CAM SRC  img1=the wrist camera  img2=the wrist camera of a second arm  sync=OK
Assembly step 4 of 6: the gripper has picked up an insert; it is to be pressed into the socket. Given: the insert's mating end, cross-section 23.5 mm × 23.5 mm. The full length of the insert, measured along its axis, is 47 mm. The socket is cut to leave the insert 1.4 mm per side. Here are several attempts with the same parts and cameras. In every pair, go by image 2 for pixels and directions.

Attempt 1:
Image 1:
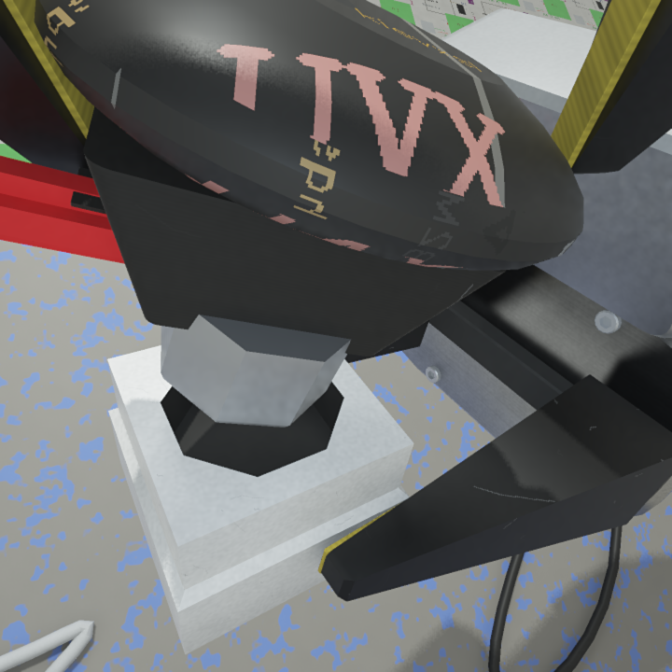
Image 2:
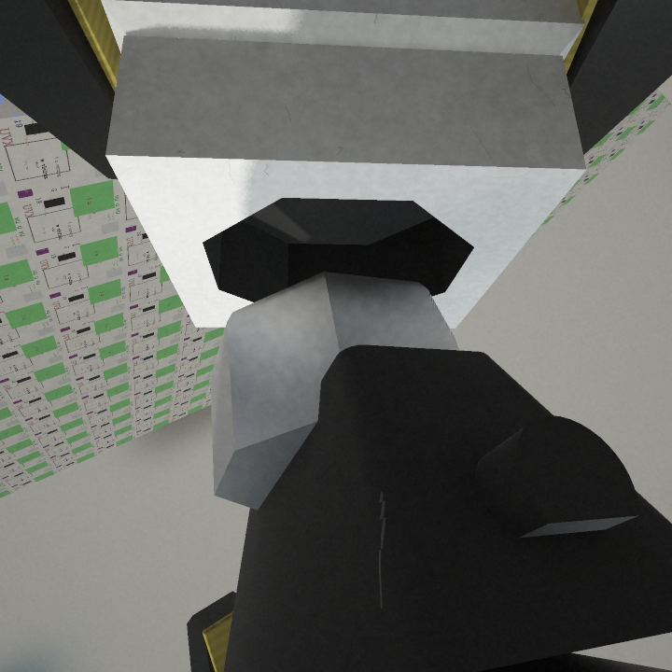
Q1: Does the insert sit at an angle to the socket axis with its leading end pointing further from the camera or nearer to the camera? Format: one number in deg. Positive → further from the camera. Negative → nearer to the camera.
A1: 15
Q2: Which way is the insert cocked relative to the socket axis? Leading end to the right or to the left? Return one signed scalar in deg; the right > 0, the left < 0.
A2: -8
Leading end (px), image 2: x=332, y=347
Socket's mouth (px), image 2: x=337, y=270
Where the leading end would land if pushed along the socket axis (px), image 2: x=330, y=277

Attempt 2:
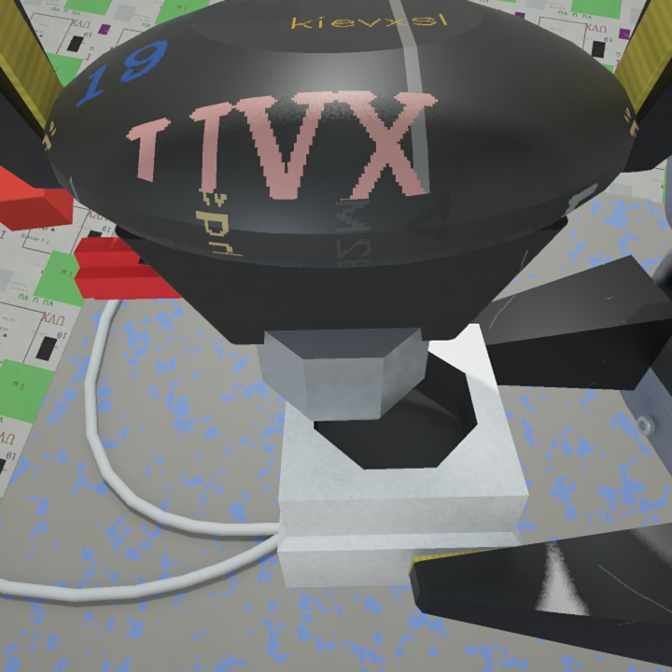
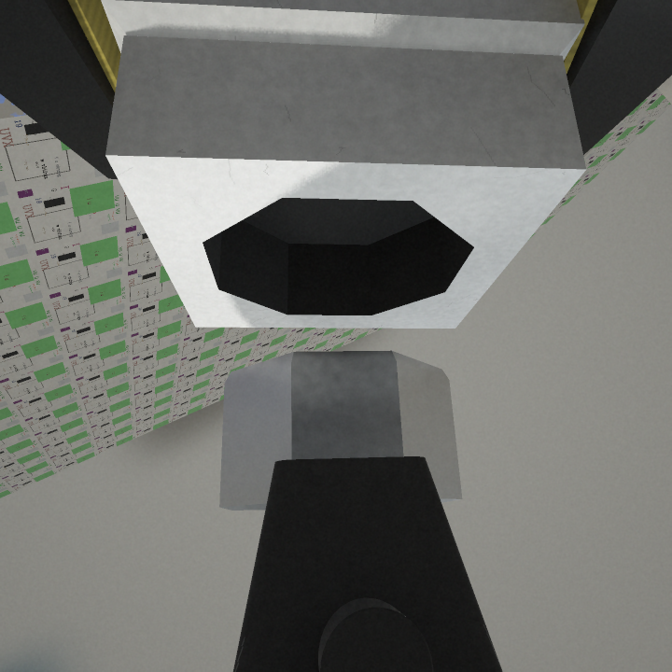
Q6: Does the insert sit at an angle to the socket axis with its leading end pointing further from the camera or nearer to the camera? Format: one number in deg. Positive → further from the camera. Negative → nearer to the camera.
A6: 1
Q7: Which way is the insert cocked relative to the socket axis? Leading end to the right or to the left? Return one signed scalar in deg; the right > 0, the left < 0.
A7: -1
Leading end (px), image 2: x=335, y=381
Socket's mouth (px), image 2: x=337, y=270
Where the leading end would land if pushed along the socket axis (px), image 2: x=333, y=299

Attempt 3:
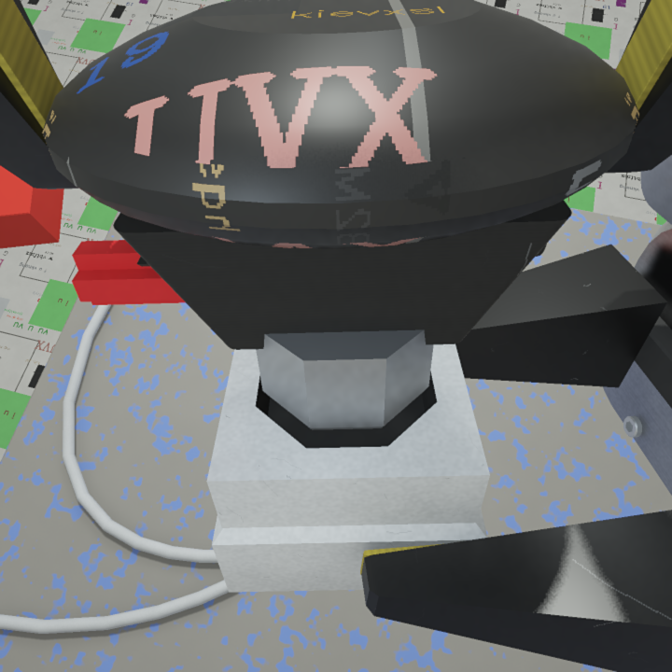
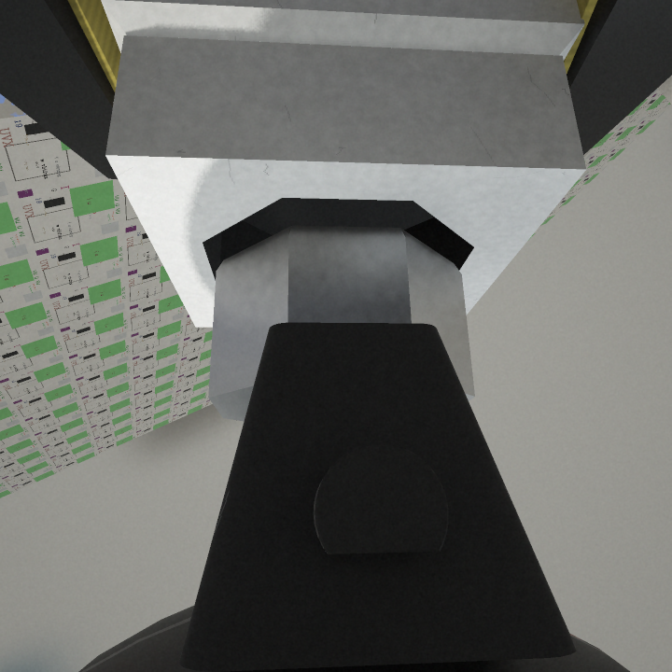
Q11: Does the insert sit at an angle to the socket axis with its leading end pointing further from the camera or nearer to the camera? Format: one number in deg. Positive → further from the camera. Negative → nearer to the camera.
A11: 0
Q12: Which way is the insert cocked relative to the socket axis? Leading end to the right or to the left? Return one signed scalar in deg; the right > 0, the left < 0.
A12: 0
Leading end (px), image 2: x=337, y=282
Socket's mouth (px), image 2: x=337, y=270
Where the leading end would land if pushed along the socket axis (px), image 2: x=337, y=270
